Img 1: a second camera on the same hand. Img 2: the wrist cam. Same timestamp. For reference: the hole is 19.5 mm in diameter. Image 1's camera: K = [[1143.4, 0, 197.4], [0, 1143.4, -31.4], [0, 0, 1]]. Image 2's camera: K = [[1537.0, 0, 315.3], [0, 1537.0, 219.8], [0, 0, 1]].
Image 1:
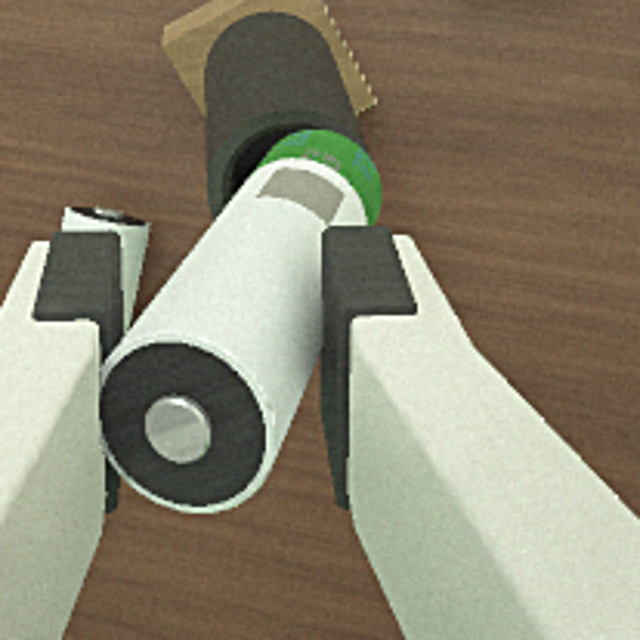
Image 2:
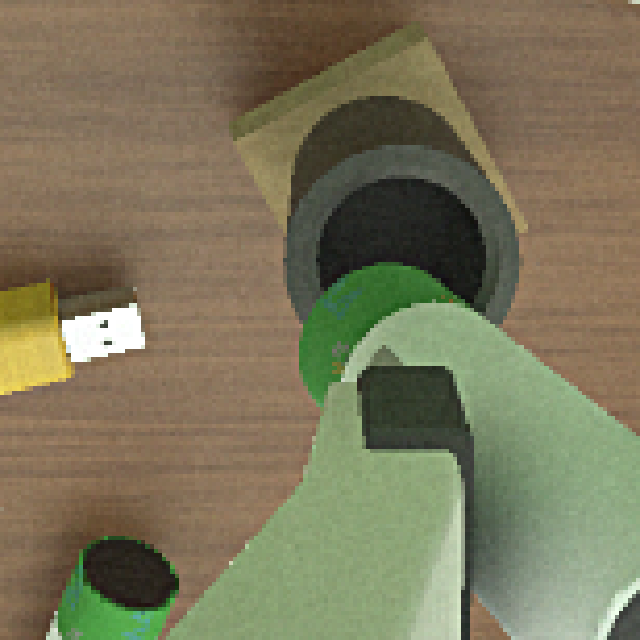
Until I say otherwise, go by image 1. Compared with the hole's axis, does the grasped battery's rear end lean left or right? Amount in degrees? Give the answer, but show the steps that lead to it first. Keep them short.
Leading end at (320, 188)
50 mm back along its center line: (225, 349)
If it were straight, that would be at (370, 395)
The difference has a component of 132.9 px left
At about 9.5 px/mm, that's 132.9 / 9.5 = 14.0 mm
Its rear end leans asin(14.0 / 50) = 16° that way, so its leading end points right
Answer: Left, 16°
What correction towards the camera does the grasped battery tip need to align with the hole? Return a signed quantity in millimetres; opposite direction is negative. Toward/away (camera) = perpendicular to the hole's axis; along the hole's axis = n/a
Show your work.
Image 1: leading end at (320, 188), hole at (291, 189)
Image 2: leading end at (379, 345), hole at (402, 262)
Let g be the gap along the axis, d the offset away from image 1's camera, and s the offset to the right in image 1
s ≈ 4.3 mm
In image 1 it looks 0.7 mm out along the axis: 0.43 g + 0.9 d - 0.02 s = 0.7
In image 2 it looks 7.9 mm out along the axis: 0.22 g - 0.97 d - 0.06 s = 7.9
Solving: g = 13.2 mm, d = -5.4 mm
Answer: -5.4
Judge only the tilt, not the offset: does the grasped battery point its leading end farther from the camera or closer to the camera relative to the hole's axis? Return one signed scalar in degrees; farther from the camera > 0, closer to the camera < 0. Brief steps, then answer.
Leading end at (320, 188)
50 mm back along its center line: (225, 349)
If it were straight, that would be at (370, 395)
The difference has a component of 59.0 px closer to the camera
At about 8.4 px/mm, that's 59.0 / 8.4 = 7.0 mm
Its rear end leans asin(7.0 / 50) = 8° that way, so its leading end points farther from the camera
Answer: +8
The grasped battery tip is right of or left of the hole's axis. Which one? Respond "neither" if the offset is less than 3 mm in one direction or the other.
Right
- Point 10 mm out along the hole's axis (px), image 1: (297, 217)
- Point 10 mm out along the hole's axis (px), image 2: (407, 282)
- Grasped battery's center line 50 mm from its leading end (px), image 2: (601, 559)
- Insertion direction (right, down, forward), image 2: [0.00, -0.18, 0.98]
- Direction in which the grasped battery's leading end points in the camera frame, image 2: [-0.30, -0.25, 0.92]
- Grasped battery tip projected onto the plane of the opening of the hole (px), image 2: (374, 314)
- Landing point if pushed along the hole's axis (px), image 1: (311, 152)
